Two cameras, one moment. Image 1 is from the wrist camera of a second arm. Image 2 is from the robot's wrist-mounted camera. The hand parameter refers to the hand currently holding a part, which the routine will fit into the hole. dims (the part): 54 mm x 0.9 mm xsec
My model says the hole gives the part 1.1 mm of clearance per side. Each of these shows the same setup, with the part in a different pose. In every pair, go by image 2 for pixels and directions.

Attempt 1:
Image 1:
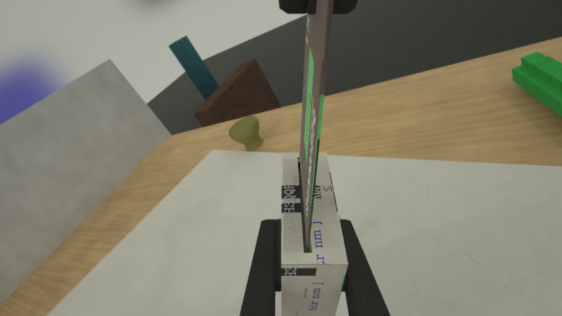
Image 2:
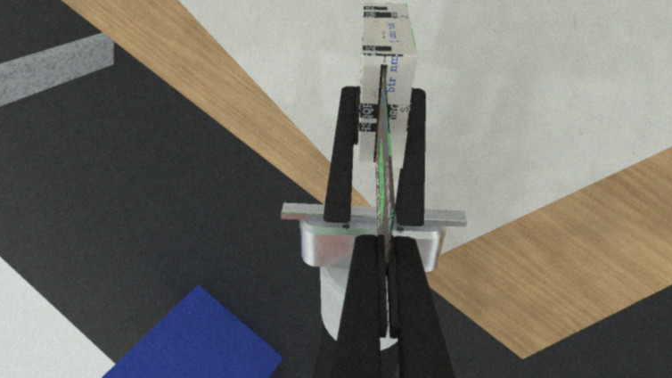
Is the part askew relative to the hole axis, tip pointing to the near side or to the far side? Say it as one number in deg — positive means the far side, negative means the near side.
0
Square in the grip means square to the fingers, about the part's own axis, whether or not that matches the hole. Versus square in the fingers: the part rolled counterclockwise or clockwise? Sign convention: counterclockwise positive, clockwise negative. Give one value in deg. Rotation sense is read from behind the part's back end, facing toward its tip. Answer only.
0
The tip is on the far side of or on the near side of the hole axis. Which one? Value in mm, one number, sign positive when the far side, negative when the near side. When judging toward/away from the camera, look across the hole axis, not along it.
0.0
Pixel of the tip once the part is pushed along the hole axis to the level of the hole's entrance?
[379, 117]

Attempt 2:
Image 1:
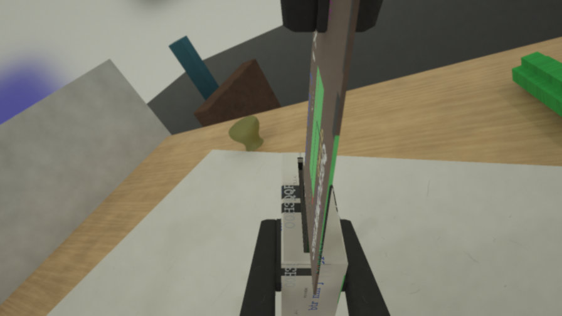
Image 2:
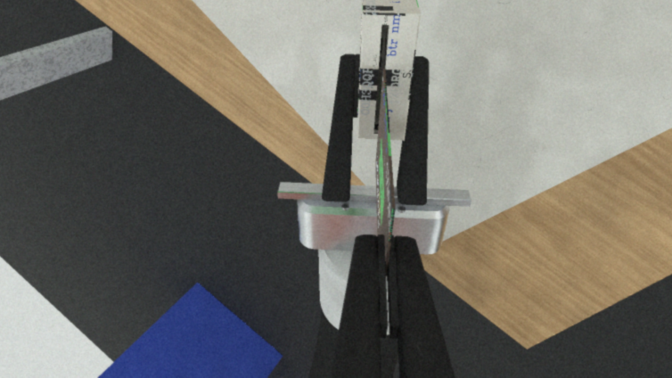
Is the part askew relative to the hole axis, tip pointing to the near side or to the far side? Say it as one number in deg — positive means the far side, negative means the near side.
0
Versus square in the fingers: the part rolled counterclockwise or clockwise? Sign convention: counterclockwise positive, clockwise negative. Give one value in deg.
0
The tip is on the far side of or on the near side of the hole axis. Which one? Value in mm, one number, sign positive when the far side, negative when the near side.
17.9
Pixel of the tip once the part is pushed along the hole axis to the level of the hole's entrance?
[379, 116]

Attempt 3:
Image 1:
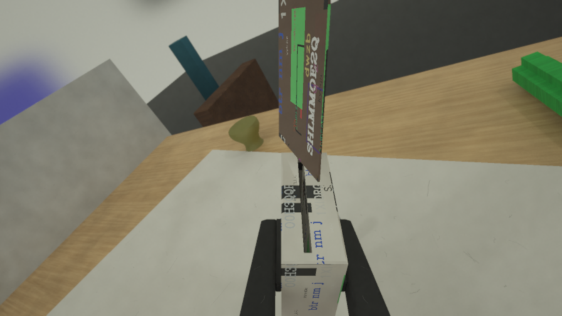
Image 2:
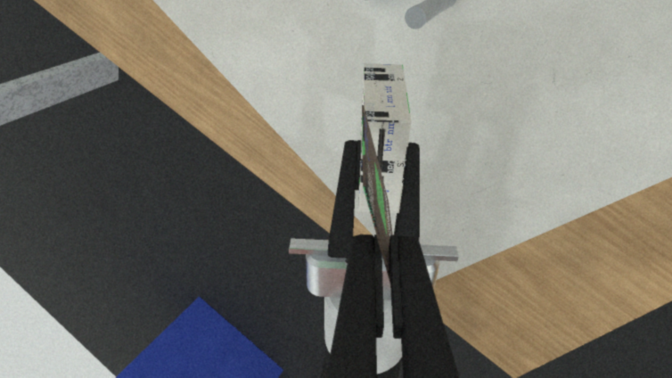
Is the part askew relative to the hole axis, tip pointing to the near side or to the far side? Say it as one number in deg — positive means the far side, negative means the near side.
15
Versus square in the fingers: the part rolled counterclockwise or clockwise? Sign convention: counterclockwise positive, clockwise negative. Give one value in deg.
17
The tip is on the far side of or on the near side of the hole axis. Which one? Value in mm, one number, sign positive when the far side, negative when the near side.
-18.2
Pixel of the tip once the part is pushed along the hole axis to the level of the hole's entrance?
[375, 144]

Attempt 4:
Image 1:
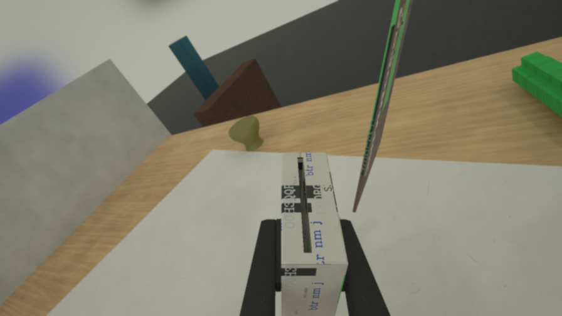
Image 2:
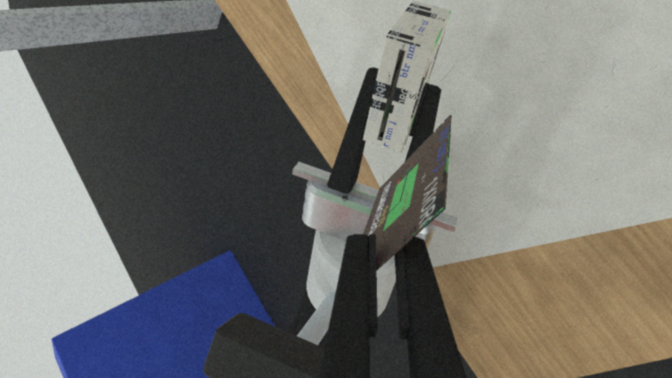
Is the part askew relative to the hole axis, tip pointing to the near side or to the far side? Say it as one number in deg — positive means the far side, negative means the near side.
12
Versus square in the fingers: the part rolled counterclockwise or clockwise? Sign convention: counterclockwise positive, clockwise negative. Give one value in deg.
-35
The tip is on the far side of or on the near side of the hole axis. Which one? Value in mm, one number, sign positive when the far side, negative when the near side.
8.7
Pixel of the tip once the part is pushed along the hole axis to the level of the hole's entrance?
[423, 128]

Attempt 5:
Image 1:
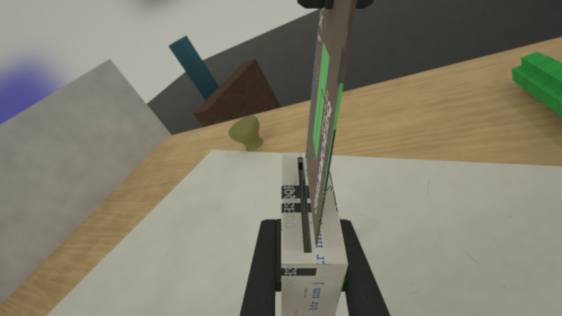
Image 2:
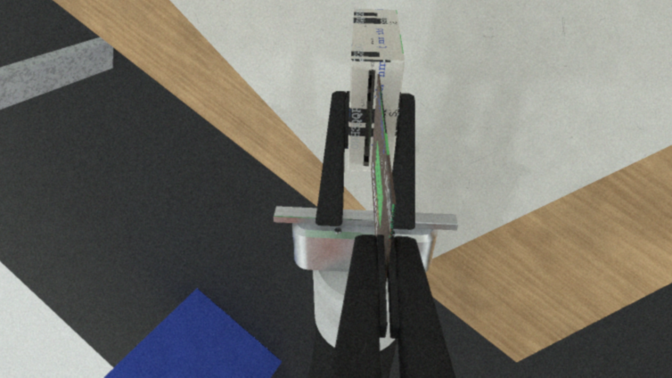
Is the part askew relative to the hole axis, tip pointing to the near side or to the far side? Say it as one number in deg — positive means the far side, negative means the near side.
2
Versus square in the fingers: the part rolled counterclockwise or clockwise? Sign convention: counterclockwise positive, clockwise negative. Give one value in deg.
0
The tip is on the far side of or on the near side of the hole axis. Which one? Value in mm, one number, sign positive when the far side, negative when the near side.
0.3
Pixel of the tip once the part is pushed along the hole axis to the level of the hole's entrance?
[374, 122]

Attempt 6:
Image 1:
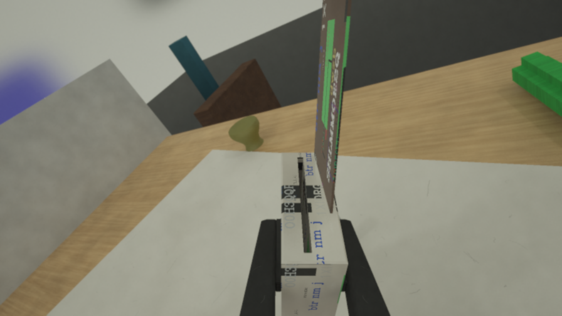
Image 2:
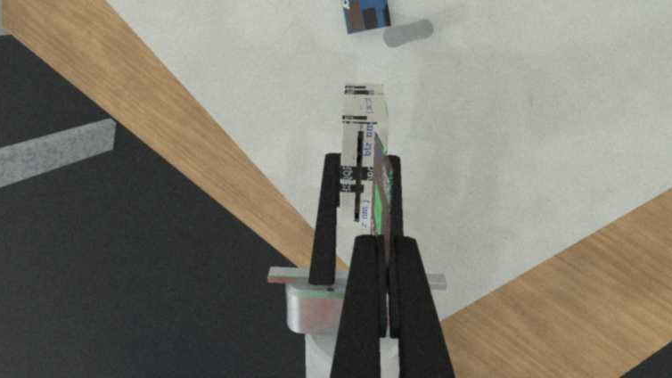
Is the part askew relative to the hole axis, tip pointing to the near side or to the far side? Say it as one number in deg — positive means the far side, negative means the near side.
16
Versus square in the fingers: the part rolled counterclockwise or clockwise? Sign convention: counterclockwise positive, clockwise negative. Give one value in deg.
0
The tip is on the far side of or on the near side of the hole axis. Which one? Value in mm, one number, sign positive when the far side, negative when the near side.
-1.8
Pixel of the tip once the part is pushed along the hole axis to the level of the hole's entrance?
[372, 175]
